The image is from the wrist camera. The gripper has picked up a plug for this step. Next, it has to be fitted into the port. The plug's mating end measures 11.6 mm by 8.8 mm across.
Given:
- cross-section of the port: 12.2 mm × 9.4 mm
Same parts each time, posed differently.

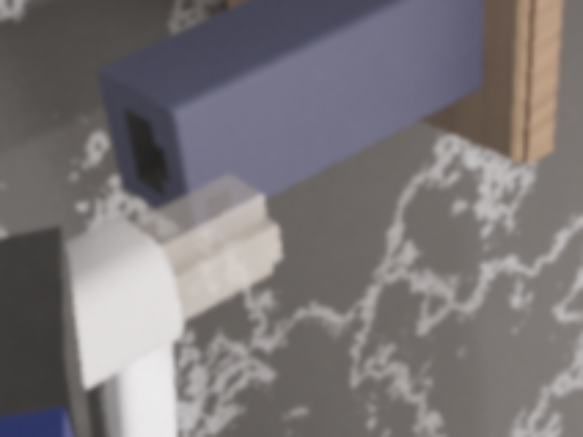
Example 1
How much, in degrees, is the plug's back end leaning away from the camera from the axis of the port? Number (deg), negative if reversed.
0
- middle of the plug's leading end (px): [252, 222]
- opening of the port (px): [144, 152]
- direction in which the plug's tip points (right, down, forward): [0.86, -0.44, 0.25]

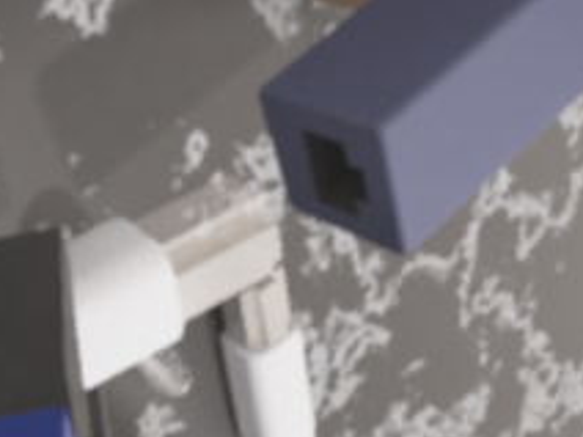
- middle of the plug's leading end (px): [252, 222]
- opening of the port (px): [329, 173]
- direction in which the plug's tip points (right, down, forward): [0.86, -0.44, 0.25]
